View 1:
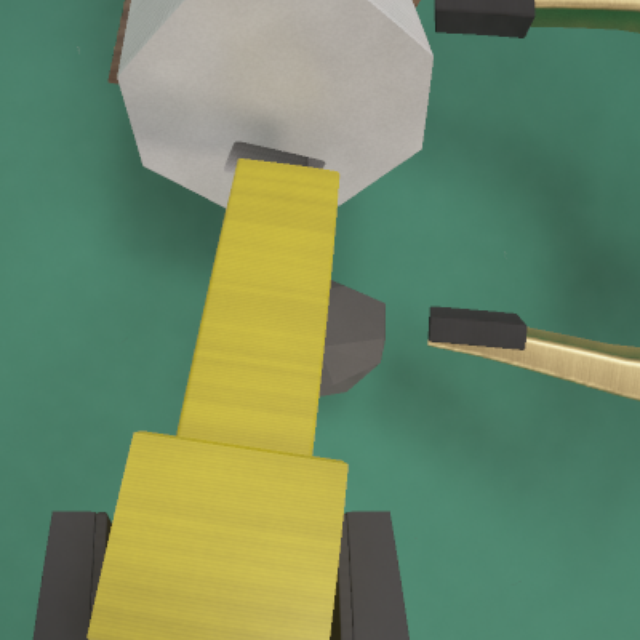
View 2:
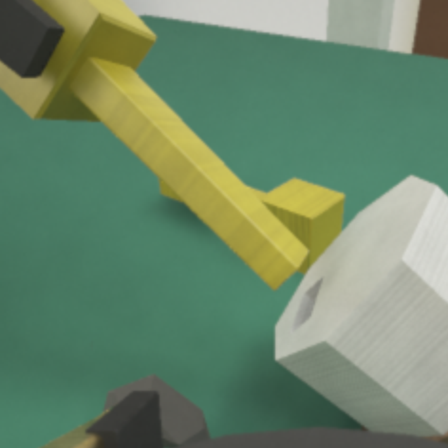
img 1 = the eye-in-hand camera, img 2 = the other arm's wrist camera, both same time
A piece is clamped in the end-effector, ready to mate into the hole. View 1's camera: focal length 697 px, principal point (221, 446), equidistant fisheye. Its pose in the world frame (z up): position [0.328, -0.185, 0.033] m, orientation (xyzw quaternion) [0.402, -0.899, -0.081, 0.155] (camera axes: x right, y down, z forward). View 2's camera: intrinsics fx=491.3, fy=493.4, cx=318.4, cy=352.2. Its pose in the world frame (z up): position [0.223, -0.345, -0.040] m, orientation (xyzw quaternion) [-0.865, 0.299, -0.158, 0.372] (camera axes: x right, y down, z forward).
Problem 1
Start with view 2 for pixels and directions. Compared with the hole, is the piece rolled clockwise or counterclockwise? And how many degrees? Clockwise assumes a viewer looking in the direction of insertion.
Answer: 16° counterclockwise
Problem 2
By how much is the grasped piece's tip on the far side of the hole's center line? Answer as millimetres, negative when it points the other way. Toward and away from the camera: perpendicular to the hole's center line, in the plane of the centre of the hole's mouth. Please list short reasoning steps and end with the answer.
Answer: View 2: tip at (292, 270), hole at (306, 304)
View 1: tip at (287, 180), hole at (274, 165)
Let g be the gap along the axis, d the offset away from view 2's camera, and s the offset downward in view 2
s ≈ -5.9 mm
In view 2 it looks 10.6 mm out along the axis: 0.97 g + 0.26 d = 10.6
In view 1 it looks 2.9 mm across the axis (right is positive): -0.98 d + 0.22 s = 2.9
Solving: g = 12.1 mm, d = -4.3 mm
Answer: -4.3
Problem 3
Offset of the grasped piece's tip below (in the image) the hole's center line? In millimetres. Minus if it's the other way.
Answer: -5.9
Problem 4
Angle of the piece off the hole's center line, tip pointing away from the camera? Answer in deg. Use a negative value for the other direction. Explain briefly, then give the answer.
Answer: If it were straight, the piece would be seen about 79° from end-on
It's seen about 87° from end-on
Its rear end leans 87 - 79 = 8° away from the camera, so its tip points toward the camera
Answer: -8
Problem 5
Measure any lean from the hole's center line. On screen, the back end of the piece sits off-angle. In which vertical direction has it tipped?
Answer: Up
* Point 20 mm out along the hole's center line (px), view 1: (278, 222)
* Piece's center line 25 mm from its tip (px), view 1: (275, 254)
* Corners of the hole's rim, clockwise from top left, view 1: (234, 140), (326, 161), (310, 190), (222, 171)
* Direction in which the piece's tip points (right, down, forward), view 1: [0.16, -0.89, 0.43]
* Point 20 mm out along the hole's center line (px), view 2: (262, 268)
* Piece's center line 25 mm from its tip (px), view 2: (237, 214)
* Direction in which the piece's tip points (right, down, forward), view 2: [0.70, 0.68, 0.21]
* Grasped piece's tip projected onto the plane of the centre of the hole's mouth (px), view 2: (320, 293)
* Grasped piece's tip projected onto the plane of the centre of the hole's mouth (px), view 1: (284, 146)
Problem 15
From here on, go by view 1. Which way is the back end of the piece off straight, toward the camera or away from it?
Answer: Toward the camera, by 4°.
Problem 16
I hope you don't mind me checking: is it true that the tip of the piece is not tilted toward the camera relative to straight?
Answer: Yes
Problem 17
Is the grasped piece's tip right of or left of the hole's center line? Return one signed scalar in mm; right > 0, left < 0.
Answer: +3.0
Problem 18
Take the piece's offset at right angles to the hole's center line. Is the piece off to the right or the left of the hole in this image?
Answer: The right
